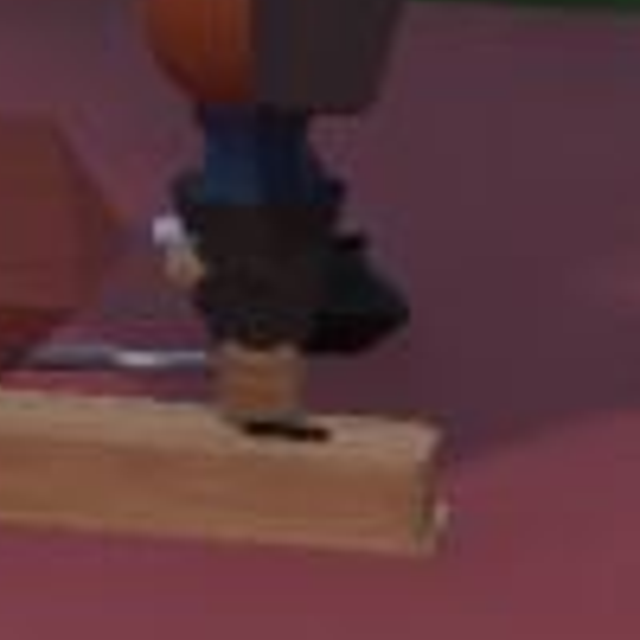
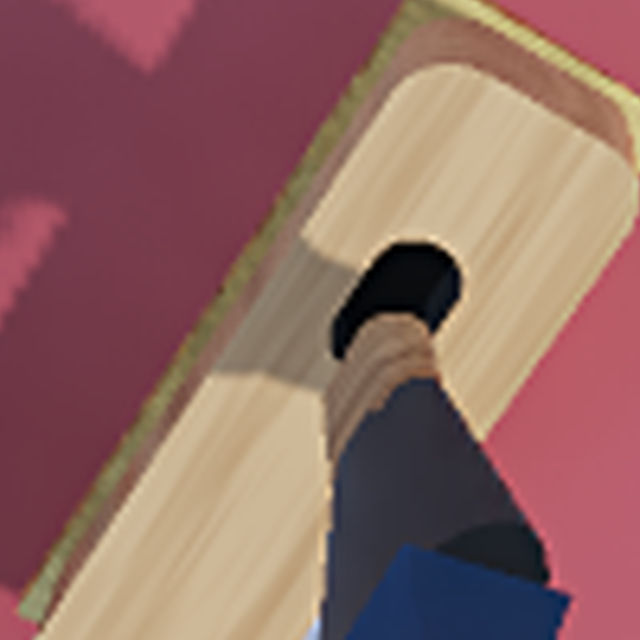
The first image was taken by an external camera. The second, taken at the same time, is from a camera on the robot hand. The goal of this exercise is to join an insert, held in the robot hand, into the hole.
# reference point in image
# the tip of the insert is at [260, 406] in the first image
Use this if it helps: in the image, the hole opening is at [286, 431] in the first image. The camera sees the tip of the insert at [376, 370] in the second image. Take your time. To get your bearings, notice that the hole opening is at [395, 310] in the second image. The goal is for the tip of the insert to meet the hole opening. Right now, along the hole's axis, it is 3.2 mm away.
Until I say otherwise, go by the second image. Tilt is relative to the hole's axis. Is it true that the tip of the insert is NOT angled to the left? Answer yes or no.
no

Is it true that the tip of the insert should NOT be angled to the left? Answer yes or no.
yes

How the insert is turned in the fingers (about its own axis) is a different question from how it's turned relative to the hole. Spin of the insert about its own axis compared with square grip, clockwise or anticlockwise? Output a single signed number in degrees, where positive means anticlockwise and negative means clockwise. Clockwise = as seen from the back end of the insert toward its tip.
-30

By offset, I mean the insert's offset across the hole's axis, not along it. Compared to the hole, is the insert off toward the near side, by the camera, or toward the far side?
Toward the far side, 3.2 mm.

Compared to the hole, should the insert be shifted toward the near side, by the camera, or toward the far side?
Toward the near side, 3.2 mm.

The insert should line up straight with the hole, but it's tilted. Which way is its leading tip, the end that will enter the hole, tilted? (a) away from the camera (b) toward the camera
b

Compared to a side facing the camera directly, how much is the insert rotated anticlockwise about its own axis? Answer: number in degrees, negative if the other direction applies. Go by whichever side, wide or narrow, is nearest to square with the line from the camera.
-35
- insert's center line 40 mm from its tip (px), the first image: [257, 112]
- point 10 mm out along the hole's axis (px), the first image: [289, 354]
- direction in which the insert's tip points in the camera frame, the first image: [-0.01, 0.89, 0.46]
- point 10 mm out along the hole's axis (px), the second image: [385, 376]
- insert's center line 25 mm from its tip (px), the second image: [416, 605]
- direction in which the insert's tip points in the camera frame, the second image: [-0.26, -0.46, 0.85]
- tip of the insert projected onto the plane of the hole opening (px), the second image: [379, 349]
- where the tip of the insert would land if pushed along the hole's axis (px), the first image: [259, 431]

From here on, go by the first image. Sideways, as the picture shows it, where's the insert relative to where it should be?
Too far left
